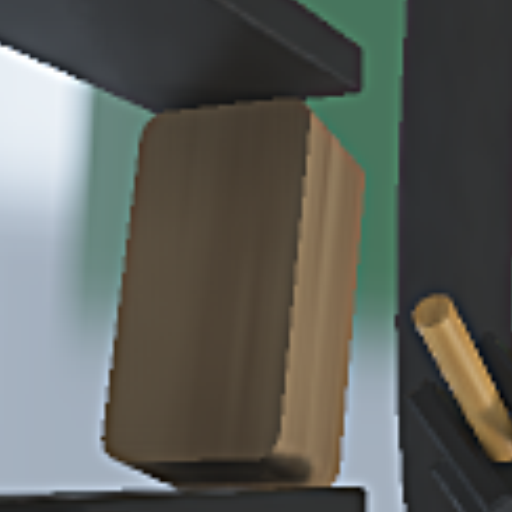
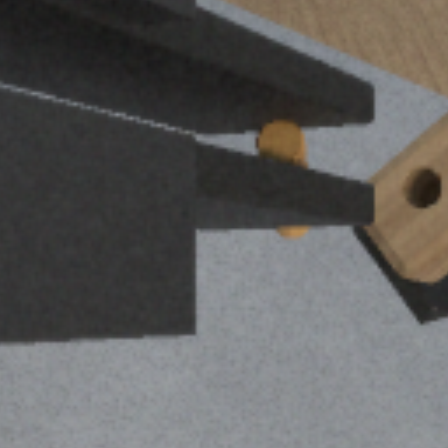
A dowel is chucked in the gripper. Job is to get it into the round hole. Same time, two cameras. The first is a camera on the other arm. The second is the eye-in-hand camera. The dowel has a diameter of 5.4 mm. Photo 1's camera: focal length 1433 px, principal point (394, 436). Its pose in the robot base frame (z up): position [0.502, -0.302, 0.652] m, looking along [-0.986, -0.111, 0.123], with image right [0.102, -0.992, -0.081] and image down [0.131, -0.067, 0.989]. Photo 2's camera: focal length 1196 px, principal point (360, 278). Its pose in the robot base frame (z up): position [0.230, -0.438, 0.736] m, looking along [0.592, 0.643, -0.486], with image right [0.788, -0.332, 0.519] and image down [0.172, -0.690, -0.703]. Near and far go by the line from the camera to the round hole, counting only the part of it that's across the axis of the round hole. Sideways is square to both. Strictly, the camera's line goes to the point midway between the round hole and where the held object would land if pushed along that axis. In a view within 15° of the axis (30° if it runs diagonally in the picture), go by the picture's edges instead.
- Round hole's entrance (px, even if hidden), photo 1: (273, 284)
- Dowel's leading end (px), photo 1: (431, 309)
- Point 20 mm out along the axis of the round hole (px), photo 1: (346, 344)
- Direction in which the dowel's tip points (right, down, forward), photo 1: [-0.36, -0.59, -0.73]
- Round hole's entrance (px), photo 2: (421, 188)
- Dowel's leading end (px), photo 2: (291, 220)
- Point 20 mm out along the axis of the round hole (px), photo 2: (385, 170)
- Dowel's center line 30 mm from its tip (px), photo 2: (280, 145)
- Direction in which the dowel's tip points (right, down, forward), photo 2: [-0.02, 0.22, 0.97]
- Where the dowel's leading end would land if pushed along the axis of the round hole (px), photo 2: (380, 244)
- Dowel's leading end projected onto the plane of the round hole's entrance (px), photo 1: (308, 182)

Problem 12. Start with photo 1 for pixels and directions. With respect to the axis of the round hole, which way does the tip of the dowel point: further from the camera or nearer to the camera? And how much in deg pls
Further, 17°

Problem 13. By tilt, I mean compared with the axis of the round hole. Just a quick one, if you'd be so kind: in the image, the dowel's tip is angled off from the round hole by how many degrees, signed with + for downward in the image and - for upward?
-13°

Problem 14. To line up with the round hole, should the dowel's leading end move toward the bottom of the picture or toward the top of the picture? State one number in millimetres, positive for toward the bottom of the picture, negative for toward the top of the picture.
10

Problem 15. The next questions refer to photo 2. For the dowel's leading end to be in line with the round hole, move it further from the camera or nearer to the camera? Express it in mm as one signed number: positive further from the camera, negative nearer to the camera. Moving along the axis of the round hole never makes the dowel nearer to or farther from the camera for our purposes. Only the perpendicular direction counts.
-3

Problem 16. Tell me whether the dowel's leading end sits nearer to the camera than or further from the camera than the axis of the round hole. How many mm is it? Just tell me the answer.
Further, 3 mm
